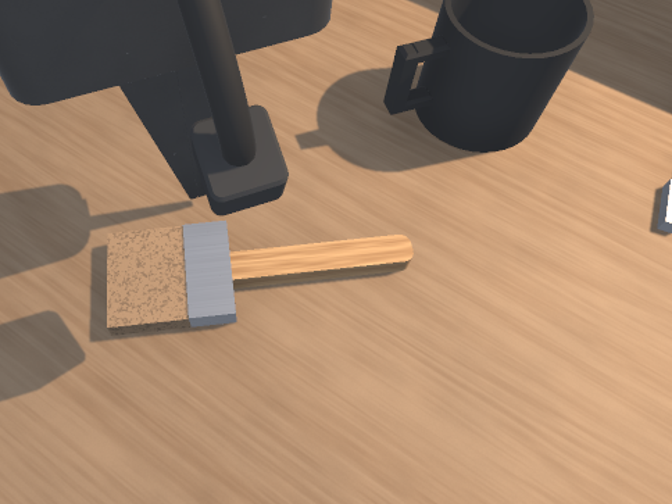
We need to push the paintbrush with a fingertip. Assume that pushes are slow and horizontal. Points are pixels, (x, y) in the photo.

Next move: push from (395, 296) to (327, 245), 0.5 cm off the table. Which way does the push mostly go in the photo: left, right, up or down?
left

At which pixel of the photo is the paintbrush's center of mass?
(223, 271)

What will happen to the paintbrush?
It slides, and turns counterclockwise by about 10° (seen from above).
